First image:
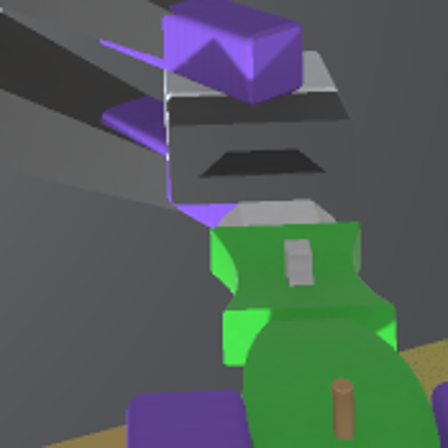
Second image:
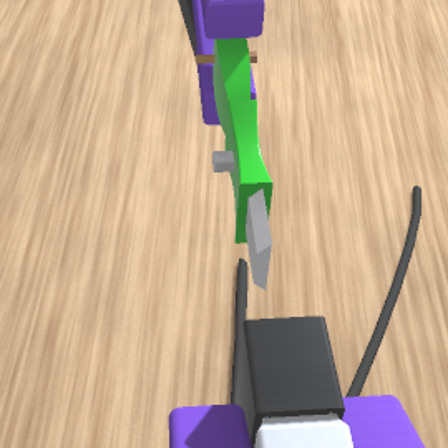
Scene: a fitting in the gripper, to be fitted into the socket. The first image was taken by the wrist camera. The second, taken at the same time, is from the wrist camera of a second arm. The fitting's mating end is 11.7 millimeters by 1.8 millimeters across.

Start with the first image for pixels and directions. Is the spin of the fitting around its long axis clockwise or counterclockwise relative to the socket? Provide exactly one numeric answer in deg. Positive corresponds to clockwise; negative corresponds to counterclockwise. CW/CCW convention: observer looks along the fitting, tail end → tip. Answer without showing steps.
0
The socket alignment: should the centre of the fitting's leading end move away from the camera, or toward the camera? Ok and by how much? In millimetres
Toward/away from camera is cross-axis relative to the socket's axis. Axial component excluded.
0 mm
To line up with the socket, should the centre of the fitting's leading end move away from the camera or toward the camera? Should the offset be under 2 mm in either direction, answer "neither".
neither
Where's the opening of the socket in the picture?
(262,162)
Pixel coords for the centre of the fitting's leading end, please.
(275,209)
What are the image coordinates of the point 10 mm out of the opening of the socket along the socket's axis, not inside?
(274,205)
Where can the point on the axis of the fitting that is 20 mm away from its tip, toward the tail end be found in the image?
(307,327)
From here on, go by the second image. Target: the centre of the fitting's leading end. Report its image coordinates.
(262,268)
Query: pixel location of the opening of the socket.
(276,361)
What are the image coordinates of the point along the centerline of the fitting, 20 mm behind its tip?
(241,137)
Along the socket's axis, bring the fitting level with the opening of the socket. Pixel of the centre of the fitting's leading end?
(276,361)
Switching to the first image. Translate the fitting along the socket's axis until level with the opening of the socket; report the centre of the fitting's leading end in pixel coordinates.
(262,162)
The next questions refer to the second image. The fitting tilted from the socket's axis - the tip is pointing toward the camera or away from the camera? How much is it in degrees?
0°
